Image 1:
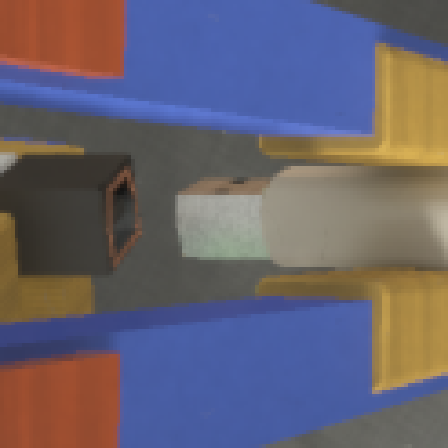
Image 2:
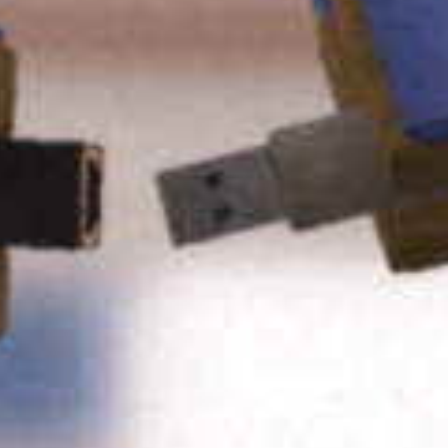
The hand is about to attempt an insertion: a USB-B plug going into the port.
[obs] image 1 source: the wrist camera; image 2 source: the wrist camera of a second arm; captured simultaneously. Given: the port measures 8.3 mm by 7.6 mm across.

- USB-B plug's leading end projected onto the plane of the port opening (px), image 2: (91, 209)
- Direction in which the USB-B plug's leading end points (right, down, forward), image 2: [-0.96, 0.25, 0.11]
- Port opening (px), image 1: (122, 214)
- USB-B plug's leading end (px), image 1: (195, 215)
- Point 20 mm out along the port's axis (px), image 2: (282, 203)
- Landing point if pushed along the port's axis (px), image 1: (127, 214)
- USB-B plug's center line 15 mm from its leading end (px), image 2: (306, 176)
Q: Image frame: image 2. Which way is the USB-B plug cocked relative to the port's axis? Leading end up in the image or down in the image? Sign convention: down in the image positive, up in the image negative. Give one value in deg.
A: +17
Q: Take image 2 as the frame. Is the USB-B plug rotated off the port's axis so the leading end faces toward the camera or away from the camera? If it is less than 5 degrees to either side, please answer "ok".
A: Toward
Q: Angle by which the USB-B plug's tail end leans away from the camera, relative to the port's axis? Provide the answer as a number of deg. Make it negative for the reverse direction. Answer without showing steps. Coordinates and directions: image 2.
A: +7
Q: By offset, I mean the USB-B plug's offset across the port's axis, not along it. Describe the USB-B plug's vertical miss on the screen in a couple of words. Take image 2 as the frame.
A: Too far down
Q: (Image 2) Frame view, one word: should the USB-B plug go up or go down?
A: up
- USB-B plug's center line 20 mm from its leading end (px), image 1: (347, 217)
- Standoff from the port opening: 8.0 mm
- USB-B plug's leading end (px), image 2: (165, 212)
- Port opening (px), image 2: (93, 196)
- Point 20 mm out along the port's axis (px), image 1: (294, 215)
